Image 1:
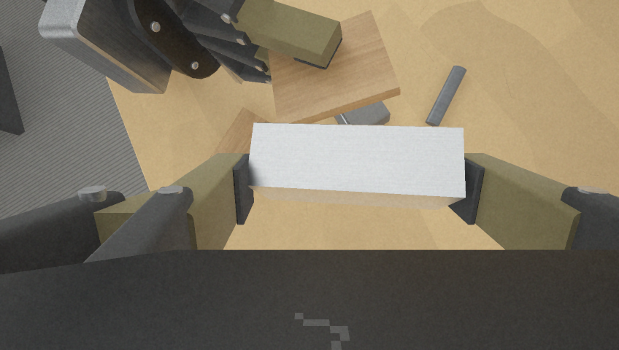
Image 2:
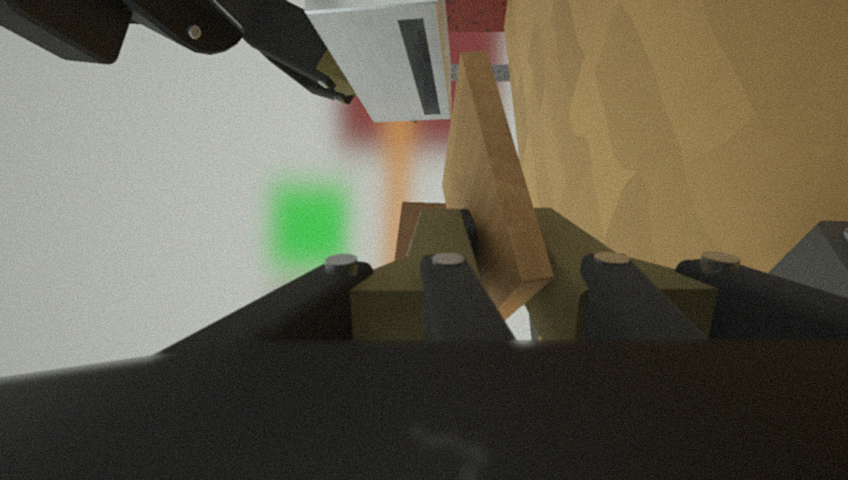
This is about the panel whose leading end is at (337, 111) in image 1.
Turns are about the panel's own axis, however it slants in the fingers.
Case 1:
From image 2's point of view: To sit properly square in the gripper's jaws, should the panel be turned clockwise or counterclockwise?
Counterclockwise

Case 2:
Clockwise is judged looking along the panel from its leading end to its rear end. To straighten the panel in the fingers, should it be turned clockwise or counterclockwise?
Clockwise

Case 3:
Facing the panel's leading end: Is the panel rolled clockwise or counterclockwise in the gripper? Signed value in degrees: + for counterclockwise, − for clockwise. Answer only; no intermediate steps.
+3

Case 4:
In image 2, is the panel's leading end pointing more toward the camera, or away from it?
Away

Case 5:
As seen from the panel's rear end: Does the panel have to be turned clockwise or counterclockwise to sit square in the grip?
Counterclockwise
